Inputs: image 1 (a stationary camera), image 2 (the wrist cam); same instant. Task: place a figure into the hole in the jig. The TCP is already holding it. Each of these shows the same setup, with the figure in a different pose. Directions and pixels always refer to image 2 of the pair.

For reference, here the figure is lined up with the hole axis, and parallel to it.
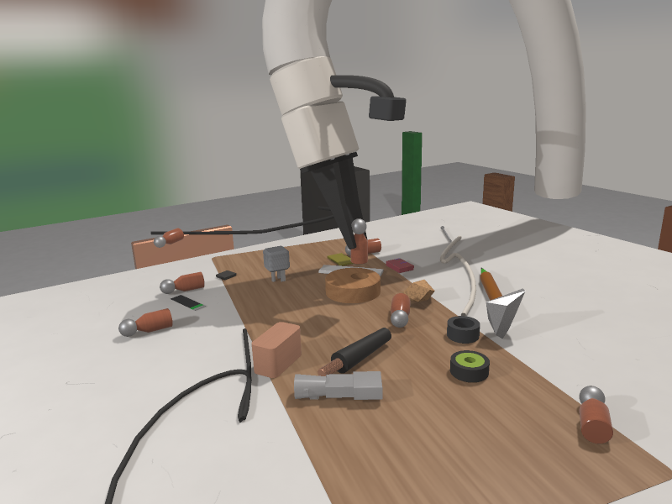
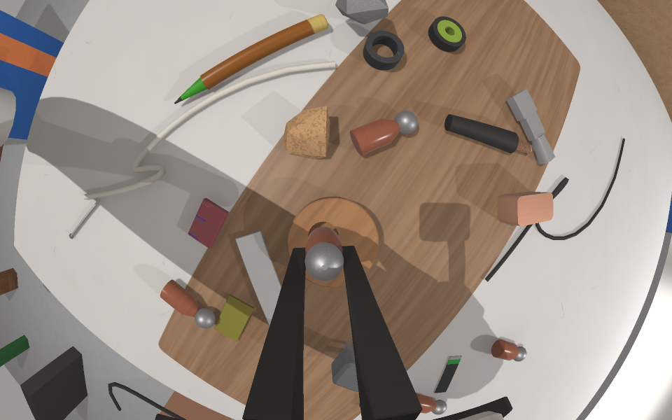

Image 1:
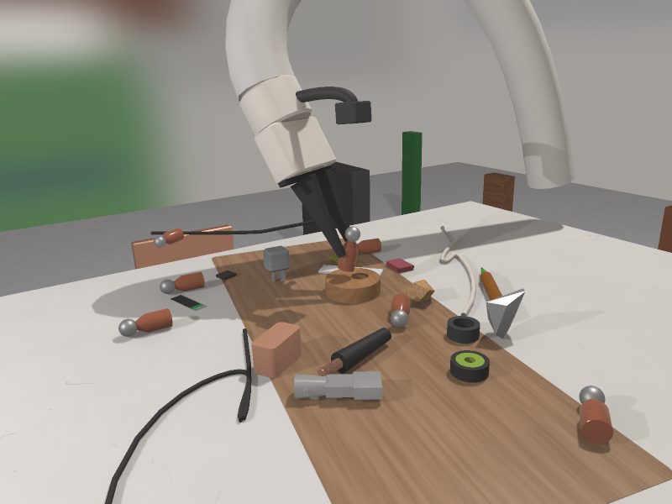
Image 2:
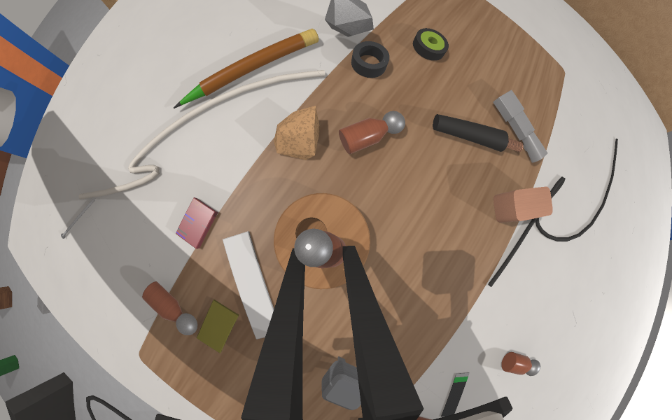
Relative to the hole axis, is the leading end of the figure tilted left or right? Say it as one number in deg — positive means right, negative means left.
13
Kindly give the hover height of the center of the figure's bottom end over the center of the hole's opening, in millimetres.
11 mm
